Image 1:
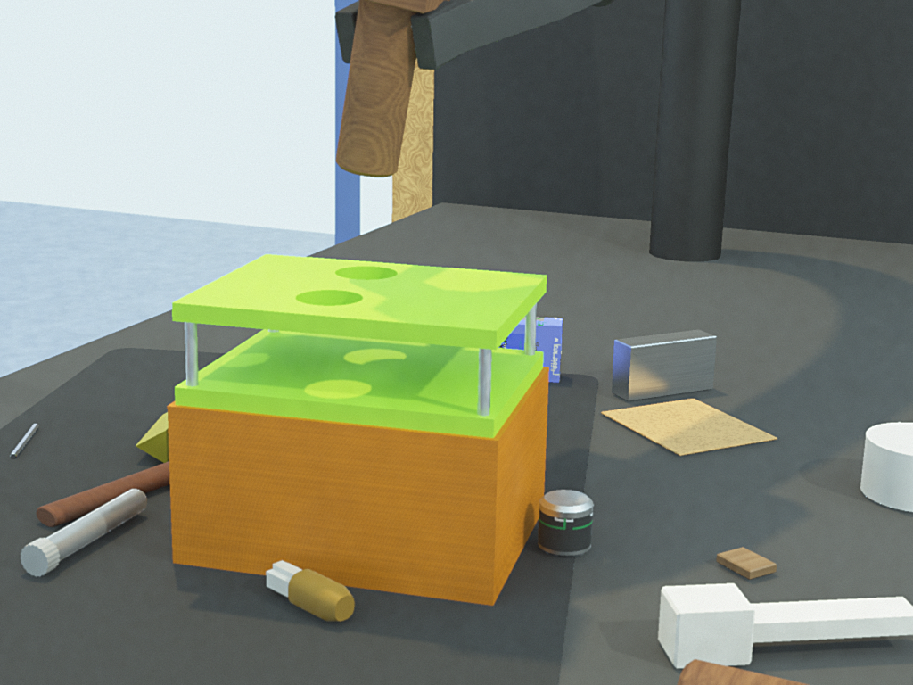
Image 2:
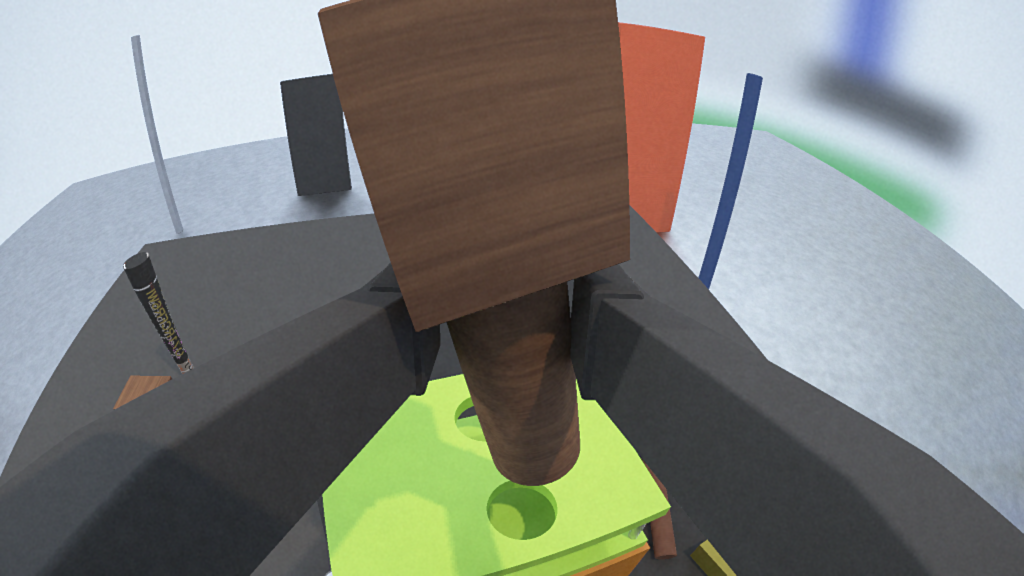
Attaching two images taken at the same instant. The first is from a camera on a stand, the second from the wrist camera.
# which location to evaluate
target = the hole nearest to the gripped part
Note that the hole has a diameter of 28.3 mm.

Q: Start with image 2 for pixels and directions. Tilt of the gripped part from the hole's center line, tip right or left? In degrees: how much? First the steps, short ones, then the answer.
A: Tip at (536, 450)
50 mm back along its center line: (512, 335)
If it were straight, that would be at (551, 332)
The difference has a component of 37.6 px left
At about 4.22 px/mm, that's 37.6 / 4.22 = 8.9 mm
Its back end leans asin(8.9 / 50) = 10° that way, so its tip points right
Final answer: right, 10 degrees
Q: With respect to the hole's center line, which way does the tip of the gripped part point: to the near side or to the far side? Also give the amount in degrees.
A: far side, 2 degrees
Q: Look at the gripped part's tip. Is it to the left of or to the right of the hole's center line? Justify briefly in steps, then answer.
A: Tip at (536, 450), hole at (522, 508)
Gap along the axis ≈ 46.2 mm
Pushed straight in, it lands at (527, 513)
Its miss has a component of 6.4 px right
Scale that way ≈ 2.52 px/mm
Offset = 6.4 / 2.52 = 2.5 mm
Final answer: right
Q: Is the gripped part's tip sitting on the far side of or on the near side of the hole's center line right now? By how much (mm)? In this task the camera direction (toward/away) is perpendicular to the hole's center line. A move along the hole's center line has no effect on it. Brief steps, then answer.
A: Image 2: tip at (536, 450), hole at (522, 508)
Image 1: tip at (365, 169), hole at (366, 272)
Let g be the gap along the axis, d the offset away from image 2's camera, and s the offset to the right in image 2
s ≈ 2.5 mm
In image 2 it looks 18.8 mm out along the axis: 0.45 g + 0.89 d - 0.01 s = 18.8
In image 1 it looks 45.8 mm out along the axis: 0.98 g - 0.16 d + 0.15 s = 45.8
Solving: g = 46.0 mm, d = -2.1 mm
Final answer: near side, 2.1 mm
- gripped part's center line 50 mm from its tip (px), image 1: (383, 58)
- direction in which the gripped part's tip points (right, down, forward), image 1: [-0.18, 0.92, 0.35]
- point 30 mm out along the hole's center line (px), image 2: (526, 470)
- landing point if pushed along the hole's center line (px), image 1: (365, 271)
